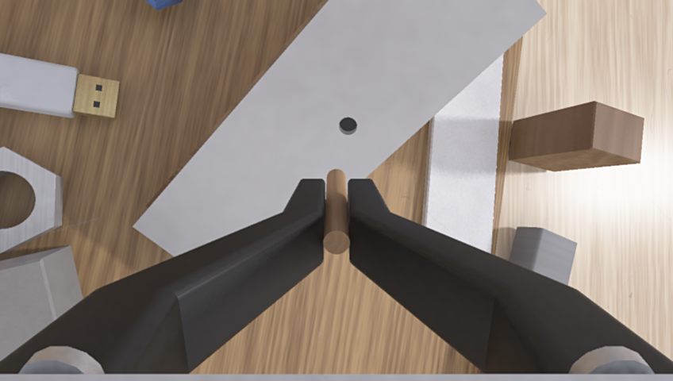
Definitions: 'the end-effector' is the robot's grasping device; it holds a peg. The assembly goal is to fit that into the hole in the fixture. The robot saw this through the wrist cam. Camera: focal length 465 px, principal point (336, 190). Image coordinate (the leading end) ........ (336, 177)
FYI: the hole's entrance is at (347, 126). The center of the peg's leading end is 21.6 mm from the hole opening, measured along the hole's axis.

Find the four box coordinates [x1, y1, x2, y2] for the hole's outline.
[338, 117, 357, 134]
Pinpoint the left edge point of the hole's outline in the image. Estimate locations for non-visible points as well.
(338, 124)
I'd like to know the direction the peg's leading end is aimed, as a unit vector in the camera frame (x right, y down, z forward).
[0.00, -0.37, 0.93]
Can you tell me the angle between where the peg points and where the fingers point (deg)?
0°
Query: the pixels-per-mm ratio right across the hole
3.7
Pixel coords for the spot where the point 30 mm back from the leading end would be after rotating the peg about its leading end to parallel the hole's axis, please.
(324, 252)
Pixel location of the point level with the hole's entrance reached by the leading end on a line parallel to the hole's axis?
(341, 143)
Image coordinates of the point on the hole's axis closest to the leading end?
(343, 158)
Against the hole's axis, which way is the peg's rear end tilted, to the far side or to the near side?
Near side
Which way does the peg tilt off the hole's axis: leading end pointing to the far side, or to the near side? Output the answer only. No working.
Far side
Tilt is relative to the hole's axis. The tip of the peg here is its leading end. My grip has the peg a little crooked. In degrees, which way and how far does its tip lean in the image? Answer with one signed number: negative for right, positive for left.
3°
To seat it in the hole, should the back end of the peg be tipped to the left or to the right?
left
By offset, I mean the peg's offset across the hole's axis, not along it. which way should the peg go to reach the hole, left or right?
right
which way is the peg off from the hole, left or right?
left
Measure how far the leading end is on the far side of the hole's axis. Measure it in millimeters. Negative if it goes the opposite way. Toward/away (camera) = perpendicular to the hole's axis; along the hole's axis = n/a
+5.2
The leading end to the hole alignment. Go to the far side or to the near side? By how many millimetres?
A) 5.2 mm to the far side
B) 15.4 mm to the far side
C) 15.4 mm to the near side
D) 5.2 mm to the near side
D
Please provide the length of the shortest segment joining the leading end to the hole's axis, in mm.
5.3 mm
